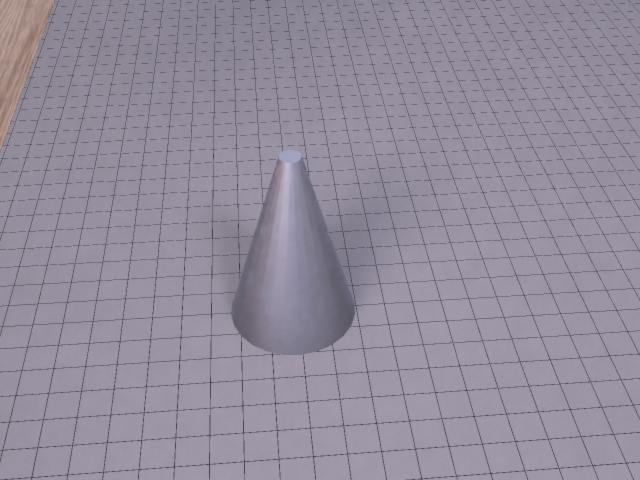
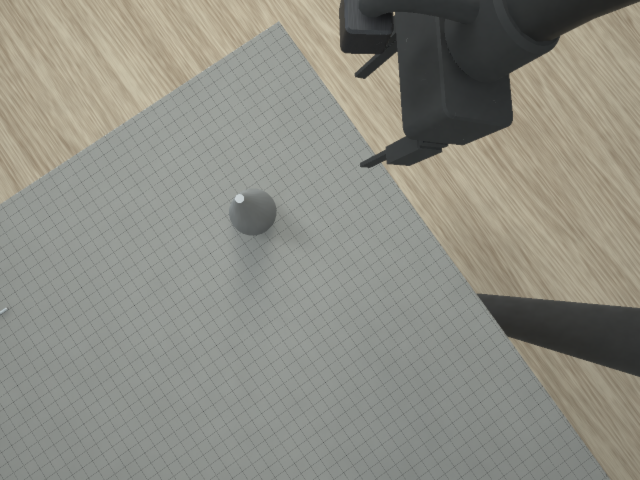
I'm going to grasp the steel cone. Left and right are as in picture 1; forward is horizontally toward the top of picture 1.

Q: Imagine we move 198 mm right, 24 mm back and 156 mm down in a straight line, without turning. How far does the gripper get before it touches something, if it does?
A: About 221 mm
